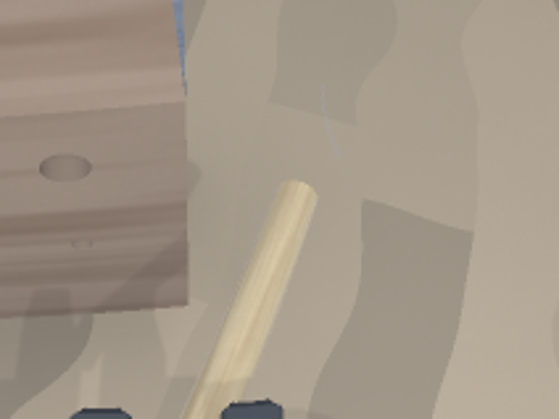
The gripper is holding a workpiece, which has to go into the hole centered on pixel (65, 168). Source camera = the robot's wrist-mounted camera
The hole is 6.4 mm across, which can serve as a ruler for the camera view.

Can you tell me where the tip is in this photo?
(297, 193)
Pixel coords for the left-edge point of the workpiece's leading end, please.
(276, 189)
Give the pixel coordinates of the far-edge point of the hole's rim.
(69, 182)
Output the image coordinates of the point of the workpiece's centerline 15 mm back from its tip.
(257, 298)
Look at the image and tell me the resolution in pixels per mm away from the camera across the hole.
4.5
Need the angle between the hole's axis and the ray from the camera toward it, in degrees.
57
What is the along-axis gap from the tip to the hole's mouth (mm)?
9.5
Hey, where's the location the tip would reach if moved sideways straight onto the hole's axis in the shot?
(66, 235)
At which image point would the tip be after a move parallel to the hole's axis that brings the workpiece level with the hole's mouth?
(283, 126)
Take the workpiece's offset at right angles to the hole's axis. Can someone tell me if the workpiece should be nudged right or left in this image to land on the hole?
It should be nudged left.
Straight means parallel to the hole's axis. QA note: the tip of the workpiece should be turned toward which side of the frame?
Left
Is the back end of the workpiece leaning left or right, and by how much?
Left, 25°
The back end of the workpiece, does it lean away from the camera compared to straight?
No
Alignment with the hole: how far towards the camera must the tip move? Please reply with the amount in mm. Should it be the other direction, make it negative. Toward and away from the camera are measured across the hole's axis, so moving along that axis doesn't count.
-3.5
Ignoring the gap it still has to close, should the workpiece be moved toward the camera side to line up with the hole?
No
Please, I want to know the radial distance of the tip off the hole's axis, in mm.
27.0
